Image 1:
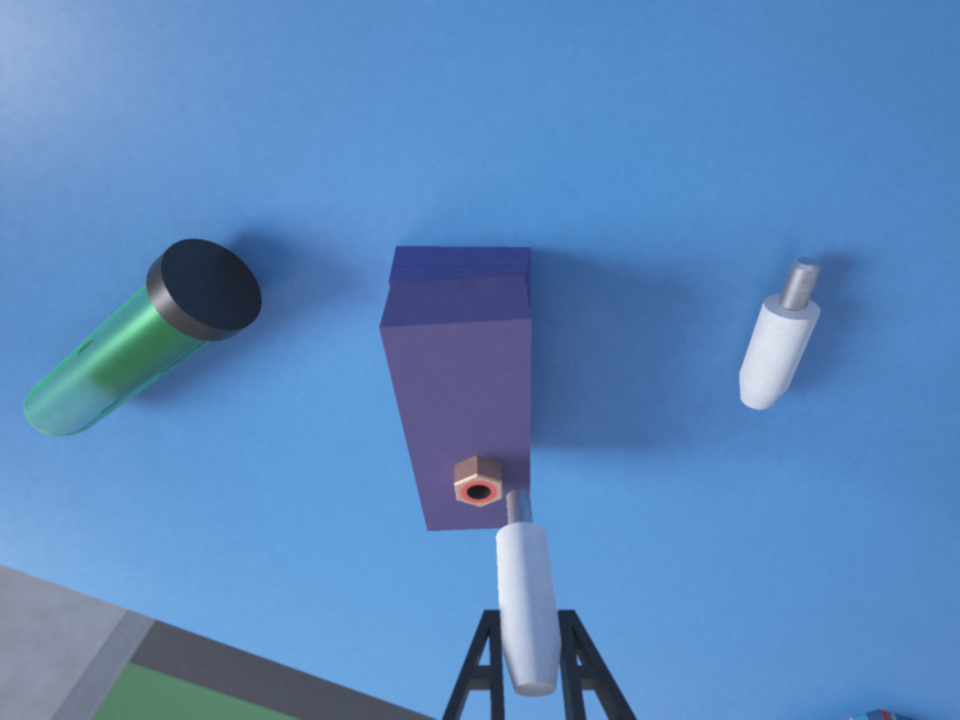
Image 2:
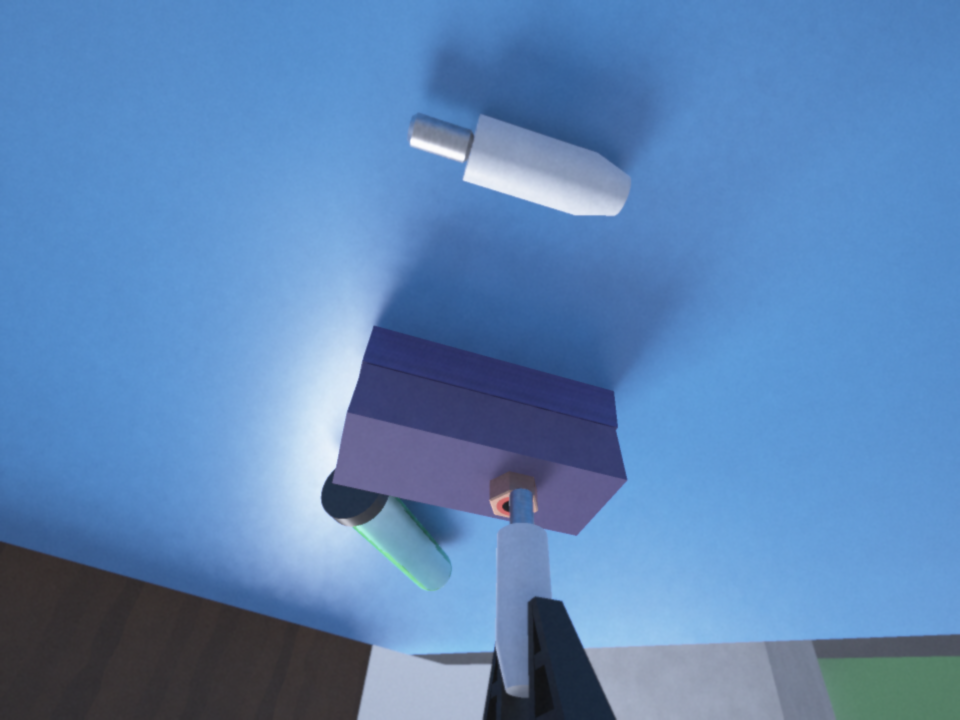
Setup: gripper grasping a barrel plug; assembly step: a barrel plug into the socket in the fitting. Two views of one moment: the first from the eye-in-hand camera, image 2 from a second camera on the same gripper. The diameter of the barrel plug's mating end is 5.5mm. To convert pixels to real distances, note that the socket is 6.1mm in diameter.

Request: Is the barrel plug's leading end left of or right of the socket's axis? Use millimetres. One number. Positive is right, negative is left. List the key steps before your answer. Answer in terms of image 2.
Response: Tip at (520, 492), socket at (513, 506)
Gap along the axis ≈ 2.2 mm
Pushed straight in, it lands at (520, 484)
Its miss has a component of 7.2 px right
Scale that way ≈ 4.12 px/mm
Offset = 7.2 / 4.12 = 1.7 mm
=> +1.7

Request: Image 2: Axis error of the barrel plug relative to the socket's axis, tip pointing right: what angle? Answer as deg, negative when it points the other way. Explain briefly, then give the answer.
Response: Tip at (520, 492)
30 mm back along its center line: (524, 631)
If it were straight, that would be at (524, 631)
The difference has a component of 0.0 px right
At about 5.41 px/mm, that's 0.0 / 5.41 = 0.0 mm
Its tail end leans asin(0.0 / 30) = 0° that way
=> 0

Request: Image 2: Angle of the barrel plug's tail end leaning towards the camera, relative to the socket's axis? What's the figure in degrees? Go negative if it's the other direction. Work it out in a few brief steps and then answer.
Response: If it were straight, the barrel plug would be seen about 56° from end-on
It's seen about 56° from end-on
Its tail end leans 56 - 56 = 0°
=> 0

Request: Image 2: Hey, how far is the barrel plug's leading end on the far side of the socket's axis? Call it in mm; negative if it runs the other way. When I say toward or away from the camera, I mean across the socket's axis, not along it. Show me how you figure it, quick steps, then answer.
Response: Image 2: tip at (520, 492), socket at (513, 506)
Image 1: tip at (518, 493), socket at (478, 492)
Let g be the gap along the axis, d the offset away from image 2's camera, and s the offset to the right in image 2
s ≈ 1.8 mm
In image 2 it looks -3.1 mm out along the axis: 0.85 g + 0.53 d = -3.1
In image 1 it looks 9.2 mm across the axis (right is positive): -0.91 d + 0.42 s = 9.2
Solving: g = 2.1 mm, d = -9.3 mm
=> -9.3
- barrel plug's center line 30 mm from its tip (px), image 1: (529, 630)
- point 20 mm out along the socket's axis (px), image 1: (479, 572)
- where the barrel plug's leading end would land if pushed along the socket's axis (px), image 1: (517, 485)

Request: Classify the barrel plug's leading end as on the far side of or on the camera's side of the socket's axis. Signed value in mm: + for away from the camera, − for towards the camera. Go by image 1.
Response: -1.9

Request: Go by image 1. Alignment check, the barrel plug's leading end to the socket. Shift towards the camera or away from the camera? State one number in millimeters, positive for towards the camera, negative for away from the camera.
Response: -1.9
